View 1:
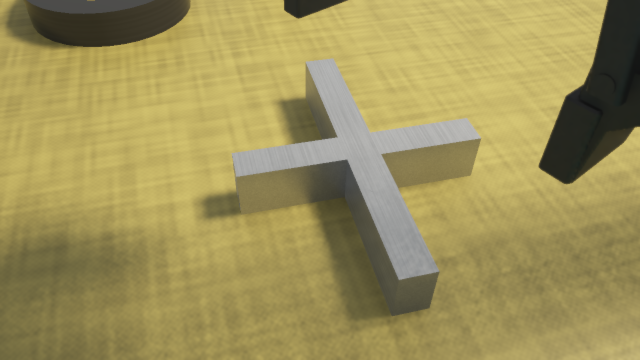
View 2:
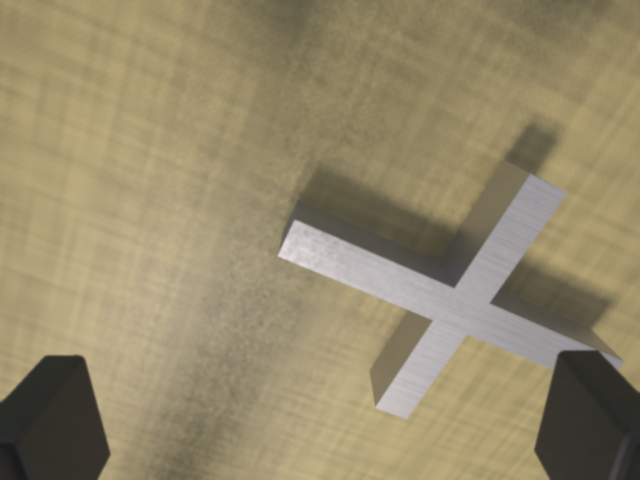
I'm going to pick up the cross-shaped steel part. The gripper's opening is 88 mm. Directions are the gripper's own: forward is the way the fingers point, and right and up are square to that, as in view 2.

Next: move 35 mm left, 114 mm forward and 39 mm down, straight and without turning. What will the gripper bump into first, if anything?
The cross-shaped steel part

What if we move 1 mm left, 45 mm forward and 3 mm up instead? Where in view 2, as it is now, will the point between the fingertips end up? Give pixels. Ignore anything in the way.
(316, 283)

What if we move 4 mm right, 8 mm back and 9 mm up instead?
(343, 399)
